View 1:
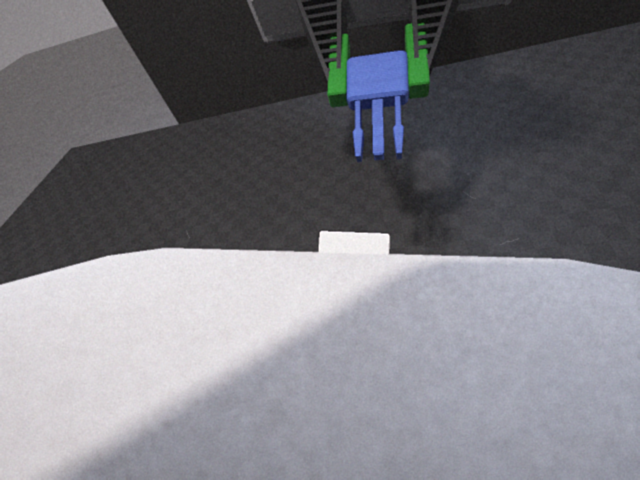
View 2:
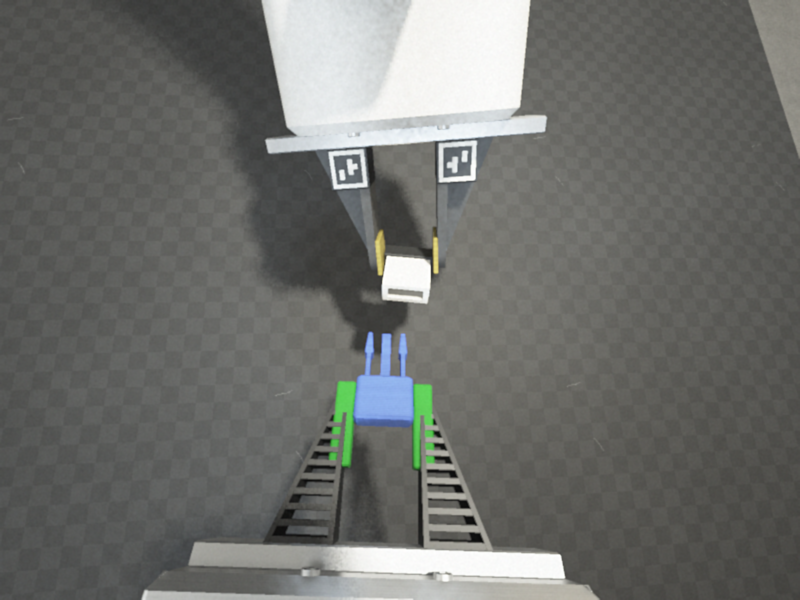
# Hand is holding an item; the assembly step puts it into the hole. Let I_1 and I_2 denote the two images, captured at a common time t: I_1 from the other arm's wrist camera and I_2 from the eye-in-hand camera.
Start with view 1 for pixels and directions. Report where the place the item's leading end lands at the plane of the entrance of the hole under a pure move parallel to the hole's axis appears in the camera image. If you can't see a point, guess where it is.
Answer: (374, 235)
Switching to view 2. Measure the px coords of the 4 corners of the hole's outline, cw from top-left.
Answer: (387, 287), (424, 291), (422, 300), (387, 296)
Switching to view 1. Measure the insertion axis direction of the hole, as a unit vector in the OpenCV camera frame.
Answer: [-0.07, 0.99, -0.11]
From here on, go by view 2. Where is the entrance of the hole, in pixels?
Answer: (405, 294)
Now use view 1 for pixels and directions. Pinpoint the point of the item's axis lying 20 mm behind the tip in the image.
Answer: (377, 103)
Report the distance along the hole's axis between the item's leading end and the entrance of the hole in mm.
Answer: 26.9 mm
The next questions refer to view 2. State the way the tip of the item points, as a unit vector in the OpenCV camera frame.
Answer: [0.02, -0.74, 0.67]
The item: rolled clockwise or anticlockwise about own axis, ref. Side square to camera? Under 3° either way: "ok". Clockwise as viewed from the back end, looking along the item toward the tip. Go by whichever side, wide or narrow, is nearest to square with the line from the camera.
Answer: ok
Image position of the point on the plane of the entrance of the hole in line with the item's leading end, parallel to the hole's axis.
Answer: (392, 294)
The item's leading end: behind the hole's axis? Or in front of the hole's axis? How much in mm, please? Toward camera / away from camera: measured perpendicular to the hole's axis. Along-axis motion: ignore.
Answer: 1.1 mm behind
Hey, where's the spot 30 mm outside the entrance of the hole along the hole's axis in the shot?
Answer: (400, 342)
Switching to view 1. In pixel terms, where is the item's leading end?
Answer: (378, 157)
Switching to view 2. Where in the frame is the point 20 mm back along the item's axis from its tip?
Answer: (384, 379)
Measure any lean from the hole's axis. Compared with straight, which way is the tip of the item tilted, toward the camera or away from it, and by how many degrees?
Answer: Toward the camera, 3°
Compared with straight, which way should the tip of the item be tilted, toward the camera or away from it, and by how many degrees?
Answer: Away from the camera, 3°
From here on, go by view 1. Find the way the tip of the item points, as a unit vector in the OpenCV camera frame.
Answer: [-0.01, 0.98, -0.18]
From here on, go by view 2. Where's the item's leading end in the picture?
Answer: (386, 337)
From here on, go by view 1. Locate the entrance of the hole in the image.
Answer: (355, 234)
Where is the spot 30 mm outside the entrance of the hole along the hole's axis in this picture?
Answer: (360, 148)
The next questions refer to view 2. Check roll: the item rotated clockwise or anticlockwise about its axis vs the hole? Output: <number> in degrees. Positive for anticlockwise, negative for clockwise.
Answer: 0
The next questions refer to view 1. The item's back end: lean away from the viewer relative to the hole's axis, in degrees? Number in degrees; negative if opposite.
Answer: 4
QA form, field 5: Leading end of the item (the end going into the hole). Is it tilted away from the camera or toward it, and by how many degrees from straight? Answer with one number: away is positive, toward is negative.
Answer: -4°
